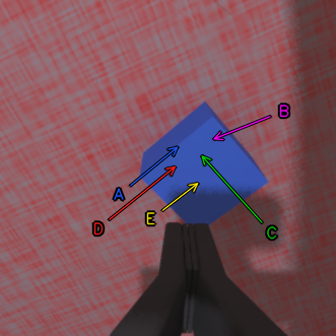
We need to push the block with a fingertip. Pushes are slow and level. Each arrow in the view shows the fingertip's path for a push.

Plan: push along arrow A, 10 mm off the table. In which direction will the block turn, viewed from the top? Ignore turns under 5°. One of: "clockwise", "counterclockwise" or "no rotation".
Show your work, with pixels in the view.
The push goes from (130, 185) to (177, 147).
In the view, it goes mostly right.
The center of mass is at (201, 166). Projected to the push's height, it's at (199, 160).
The push's line passes above the center of mass.
Pushing right, above the center of mass, turns it clockwise.
Answer: clockwise
